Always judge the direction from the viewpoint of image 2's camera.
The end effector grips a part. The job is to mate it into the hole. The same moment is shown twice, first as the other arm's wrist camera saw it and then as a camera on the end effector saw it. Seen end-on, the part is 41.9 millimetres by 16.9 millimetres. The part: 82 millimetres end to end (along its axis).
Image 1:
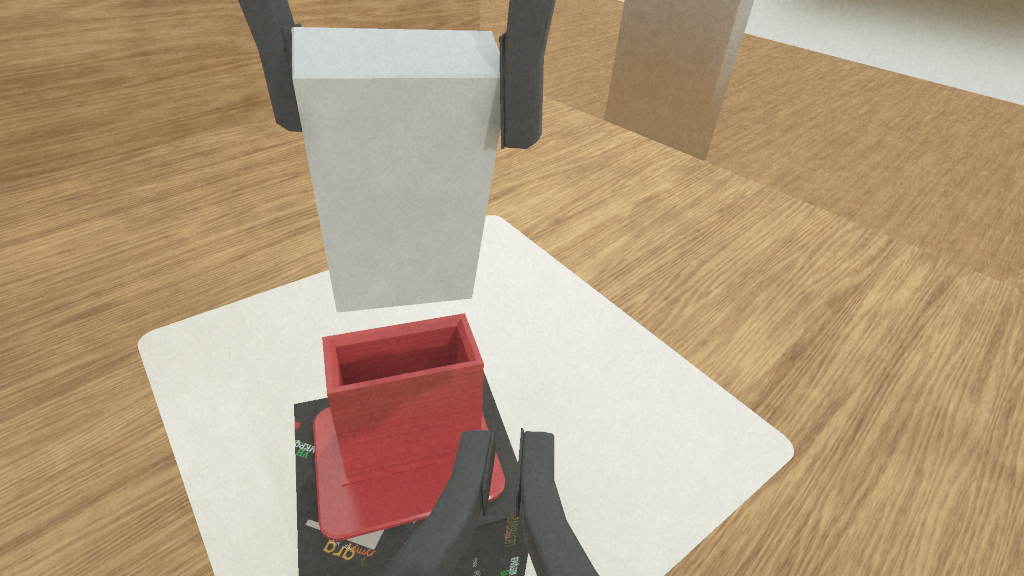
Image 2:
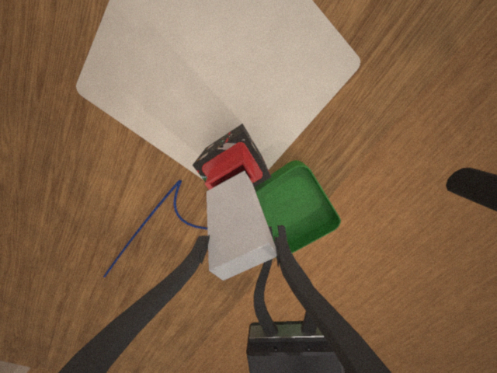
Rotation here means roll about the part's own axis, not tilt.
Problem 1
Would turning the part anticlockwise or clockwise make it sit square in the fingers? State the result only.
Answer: Clockwise

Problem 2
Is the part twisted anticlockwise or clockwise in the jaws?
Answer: Anticlockwise
